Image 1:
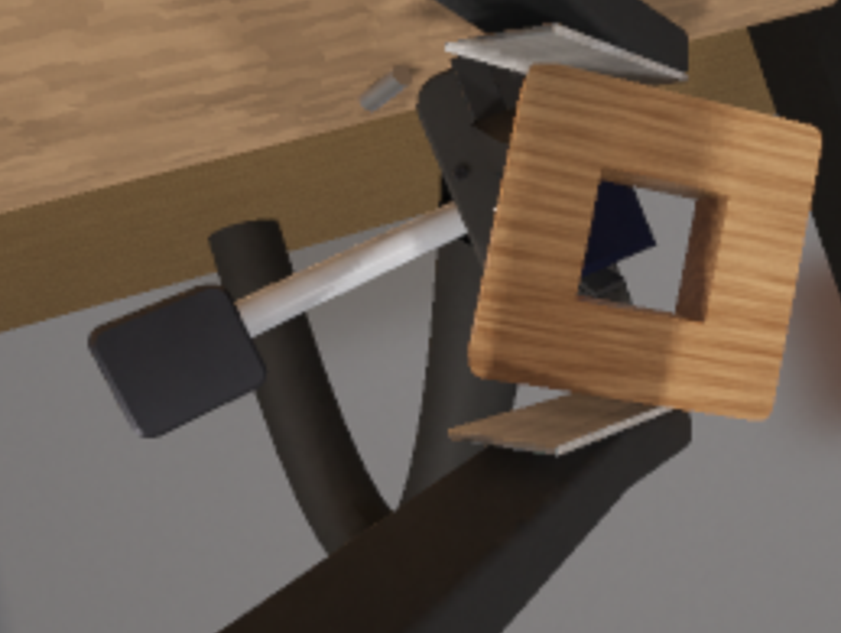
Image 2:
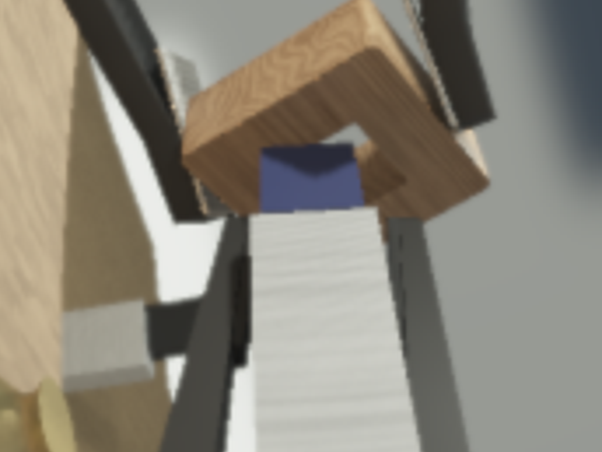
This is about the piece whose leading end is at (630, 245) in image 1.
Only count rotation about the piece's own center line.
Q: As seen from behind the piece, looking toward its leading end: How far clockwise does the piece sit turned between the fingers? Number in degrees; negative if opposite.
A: +12
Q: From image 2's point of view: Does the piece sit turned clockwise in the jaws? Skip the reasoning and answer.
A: no
